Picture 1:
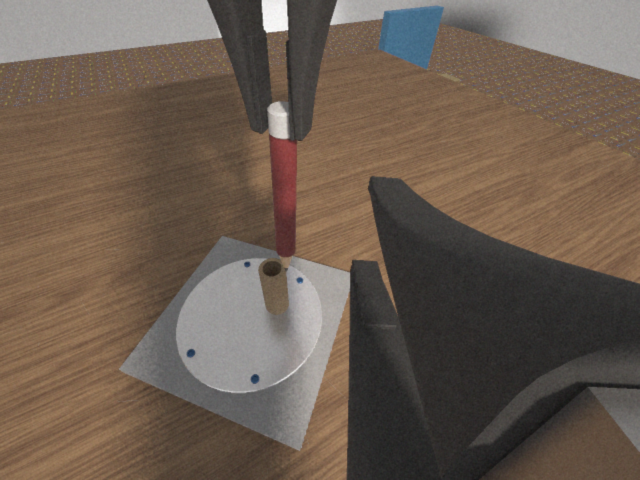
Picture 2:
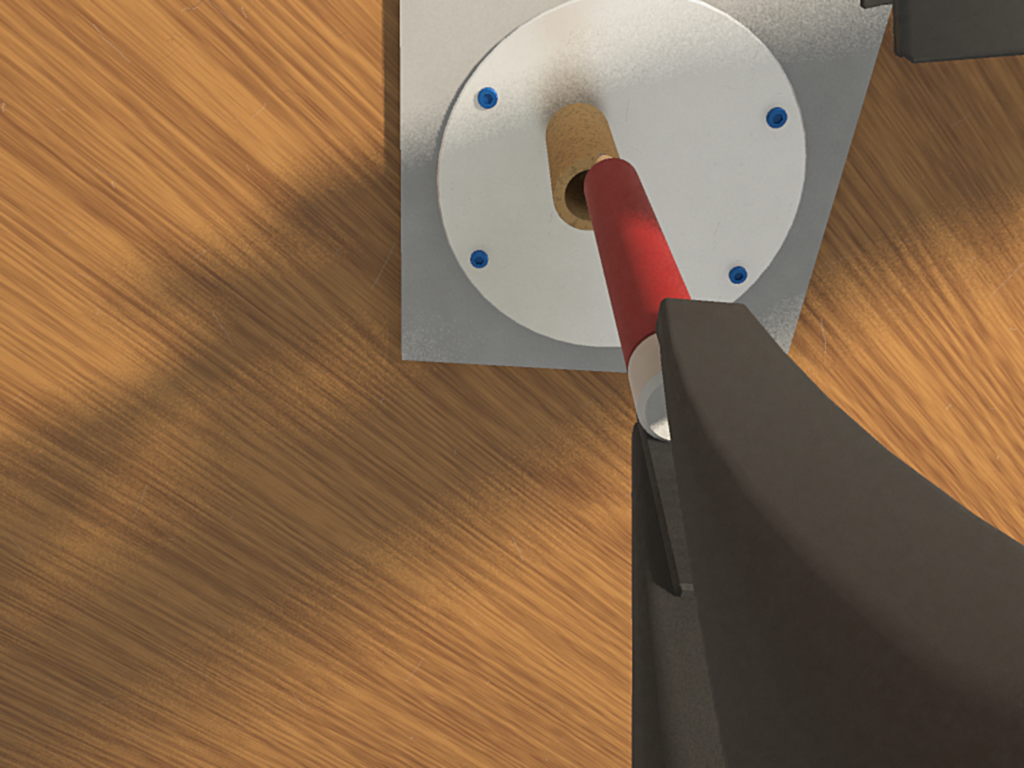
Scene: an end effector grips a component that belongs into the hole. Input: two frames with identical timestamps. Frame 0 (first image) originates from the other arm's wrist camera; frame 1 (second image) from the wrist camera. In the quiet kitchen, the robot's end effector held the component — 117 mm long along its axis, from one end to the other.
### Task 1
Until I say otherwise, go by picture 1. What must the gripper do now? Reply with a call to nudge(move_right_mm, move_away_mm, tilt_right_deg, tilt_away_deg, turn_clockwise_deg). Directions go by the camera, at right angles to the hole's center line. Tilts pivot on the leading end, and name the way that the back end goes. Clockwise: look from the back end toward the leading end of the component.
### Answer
nudge(-10.0, 6.6, -2, 1, 0)
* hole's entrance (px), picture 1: (272, 268)
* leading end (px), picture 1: (286, 270)
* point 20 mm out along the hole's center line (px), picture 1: (269, 250)
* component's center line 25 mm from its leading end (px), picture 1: (285, 248)
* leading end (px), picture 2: (601, 155)
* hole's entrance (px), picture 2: (591, 195)
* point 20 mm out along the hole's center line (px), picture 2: (597, 225)
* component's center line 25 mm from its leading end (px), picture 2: (612, 187)
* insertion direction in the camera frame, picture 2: [0.00, -0.56, 0.83]
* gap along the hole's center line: 3.7 mm
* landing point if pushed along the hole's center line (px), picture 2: (600, 150)
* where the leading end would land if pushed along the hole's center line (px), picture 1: (286, 273)
